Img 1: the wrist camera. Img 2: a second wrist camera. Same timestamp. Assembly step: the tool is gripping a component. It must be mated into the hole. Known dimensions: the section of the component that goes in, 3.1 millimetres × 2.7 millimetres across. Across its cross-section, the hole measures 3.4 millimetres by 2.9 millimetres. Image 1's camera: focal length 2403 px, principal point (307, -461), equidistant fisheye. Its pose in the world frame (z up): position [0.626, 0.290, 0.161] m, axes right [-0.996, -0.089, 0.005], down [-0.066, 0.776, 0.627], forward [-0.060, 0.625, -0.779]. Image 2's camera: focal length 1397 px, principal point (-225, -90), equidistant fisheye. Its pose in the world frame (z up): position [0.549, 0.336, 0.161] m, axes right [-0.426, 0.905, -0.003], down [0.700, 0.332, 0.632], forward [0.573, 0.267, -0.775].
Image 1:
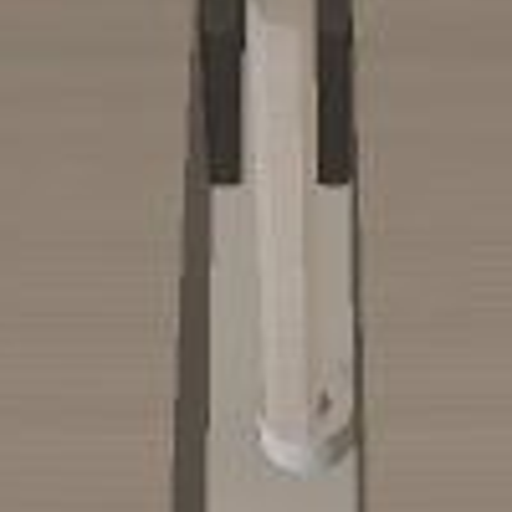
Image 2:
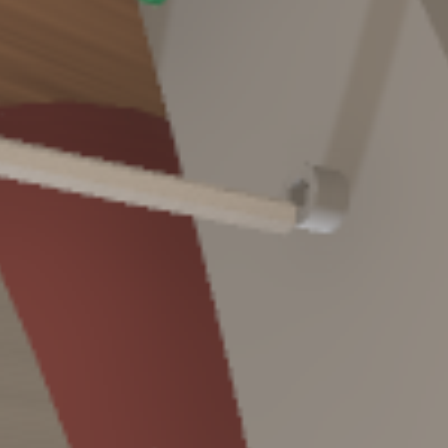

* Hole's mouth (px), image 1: (305, 402)
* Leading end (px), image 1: (293, 424)
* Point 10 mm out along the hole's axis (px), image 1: (301, 315)
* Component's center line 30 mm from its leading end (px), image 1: (285, 130)
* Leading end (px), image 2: (288, 217)
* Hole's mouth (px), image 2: (298, 194)
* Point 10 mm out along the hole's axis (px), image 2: (207, 176)
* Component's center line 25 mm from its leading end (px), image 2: (44, 166)
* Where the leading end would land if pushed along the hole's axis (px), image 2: (299, 219)
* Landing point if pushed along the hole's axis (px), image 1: (293, 435)

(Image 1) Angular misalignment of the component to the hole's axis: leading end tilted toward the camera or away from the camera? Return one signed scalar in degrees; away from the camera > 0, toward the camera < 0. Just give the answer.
1

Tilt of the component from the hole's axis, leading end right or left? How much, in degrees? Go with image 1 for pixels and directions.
Left, 1 degree

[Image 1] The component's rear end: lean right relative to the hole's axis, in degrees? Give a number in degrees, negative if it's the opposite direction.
1

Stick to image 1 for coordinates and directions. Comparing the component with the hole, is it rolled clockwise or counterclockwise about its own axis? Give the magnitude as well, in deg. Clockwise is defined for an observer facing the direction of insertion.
Can't tell exactly from this view: probably between 14 degrees clockwise and 13 degrees counterclockwise. I'd look again from closer, or from another side.

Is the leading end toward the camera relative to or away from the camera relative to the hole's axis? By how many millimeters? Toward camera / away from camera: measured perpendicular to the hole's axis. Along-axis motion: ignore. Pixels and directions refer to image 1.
Toward, 2.3 mm
